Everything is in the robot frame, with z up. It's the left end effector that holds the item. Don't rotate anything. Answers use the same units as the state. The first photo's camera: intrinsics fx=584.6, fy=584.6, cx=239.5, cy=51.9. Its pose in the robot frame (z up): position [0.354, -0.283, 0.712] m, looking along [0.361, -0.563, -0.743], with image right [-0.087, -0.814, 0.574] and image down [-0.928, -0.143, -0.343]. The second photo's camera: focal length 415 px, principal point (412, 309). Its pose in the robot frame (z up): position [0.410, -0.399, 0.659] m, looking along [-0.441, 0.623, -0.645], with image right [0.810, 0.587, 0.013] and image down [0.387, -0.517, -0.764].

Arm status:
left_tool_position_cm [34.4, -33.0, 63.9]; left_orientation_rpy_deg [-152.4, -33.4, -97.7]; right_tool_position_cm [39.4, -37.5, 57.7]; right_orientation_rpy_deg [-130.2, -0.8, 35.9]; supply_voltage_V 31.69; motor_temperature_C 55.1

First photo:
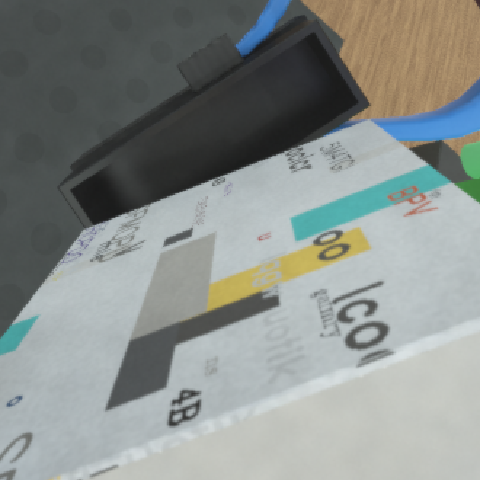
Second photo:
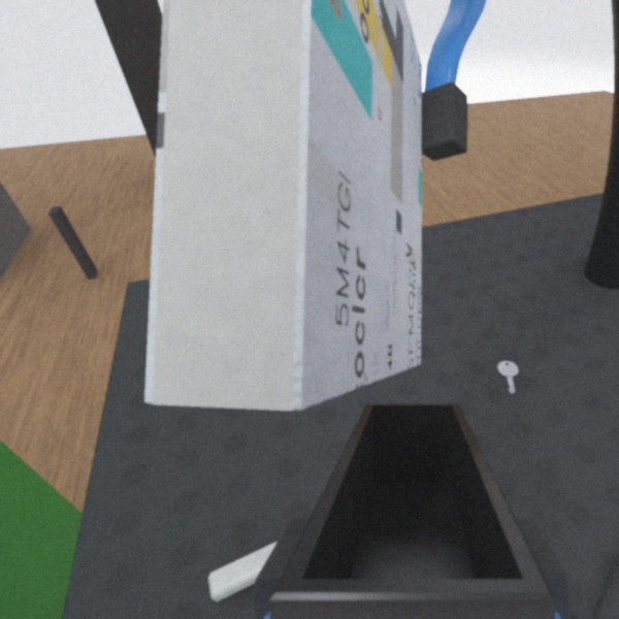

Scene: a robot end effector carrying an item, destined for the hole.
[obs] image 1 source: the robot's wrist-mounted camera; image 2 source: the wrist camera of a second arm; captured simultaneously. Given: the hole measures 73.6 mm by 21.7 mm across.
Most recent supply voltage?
31.69 V
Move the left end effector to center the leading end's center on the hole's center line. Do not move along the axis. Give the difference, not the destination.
[1.2, 0.7, 0.2]
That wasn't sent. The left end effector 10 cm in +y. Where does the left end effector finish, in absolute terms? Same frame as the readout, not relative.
[34.4, -23.0, 63.9]
